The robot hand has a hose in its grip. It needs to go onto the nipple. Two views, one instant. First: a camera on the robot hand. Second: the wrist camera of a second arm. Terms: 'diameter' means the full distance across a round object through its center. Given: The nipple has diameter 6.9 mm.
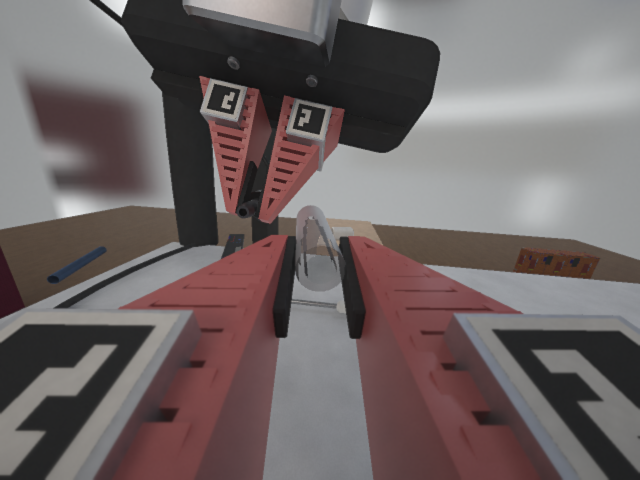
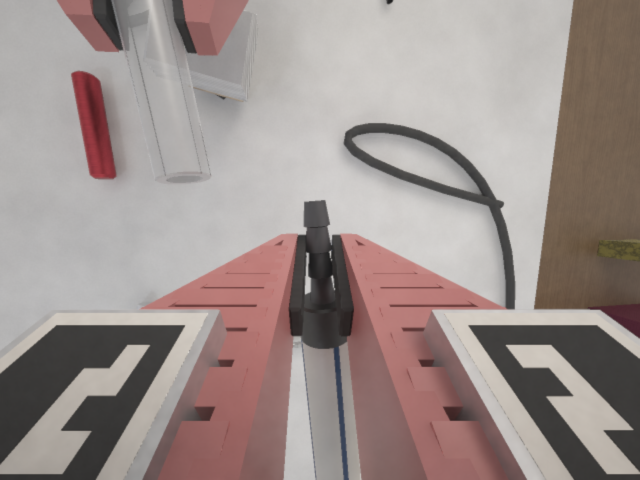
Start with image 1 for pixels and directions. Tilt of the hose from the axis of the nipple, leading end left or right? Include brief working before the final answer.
Leading end at [310, 219]
30 mm back along its center line: [316, 247]
If it were straight, that would be at [308, 239]
The difference has a component of 7.5 px right
At about 3.62 px/mm, that's 7.5 / 3.62 = 2.1 mm
Its rear end leans asin(2.1 / 30) = 4° that way, so its leading end points left
So: left
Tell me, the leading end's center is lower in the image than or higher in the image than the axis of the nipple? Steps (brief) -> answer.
Leading end at [310, 219], nipple at [242, 212]
Gap along the axis ≈ 7.2 mm
Pushed straight on, it lands at [310, 216]
Its miss has a component of 3.8 px down in the image
Scale that way ≈ 2.32 px/mm
Offset = 3.8 / 2.32 = 1.6 mm
So: lower
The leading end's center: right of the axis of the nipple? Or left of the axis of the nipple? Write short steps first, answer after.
Leading end at [310, 219], nipple at [242, 212]
Gap along the axis ≈ 7.2 mm
Pushed straight on, it lands at [310, 216]
Its miss has a component of 67.8 px right
Scale that way ≈ 2.33 px/mm
Offset = 67.8 / 2.33 = 29.1 mm
So: right
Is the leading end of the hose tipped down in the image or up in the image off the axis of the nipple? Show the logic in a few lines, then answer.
Leading end at [310, 219]
30 mm back along its center line: [316, 247]
If it were straight, that would be at [308, 239]
The difference has a component of 7.8 px down in the image
At about 3.47 px/mm, that's 7.8 / 3.47 = 2.2 mm
Its rear end leans asin(2.2 / 30) = 4° that way, so its leading end points up in the image
So: up
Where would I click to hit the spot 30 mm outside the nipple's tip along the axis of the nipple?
[212, 227]
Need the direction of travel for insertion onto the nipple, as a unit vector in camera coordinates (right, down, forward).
[0.00, -0.28, 0.96]
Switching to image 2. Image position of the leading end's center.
[185, 179]
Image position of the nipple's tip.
[314, 200]
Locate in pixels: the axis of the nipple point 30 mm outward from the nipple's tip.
[303, 67]
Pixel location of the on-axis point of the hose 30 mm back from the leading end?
[152, 35]
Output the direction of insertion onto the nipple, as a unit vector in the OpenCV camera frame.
[0.08, 0.98, 0.17]
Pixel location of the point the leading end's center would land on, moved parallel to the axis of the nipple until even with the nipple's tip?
[190, 211]
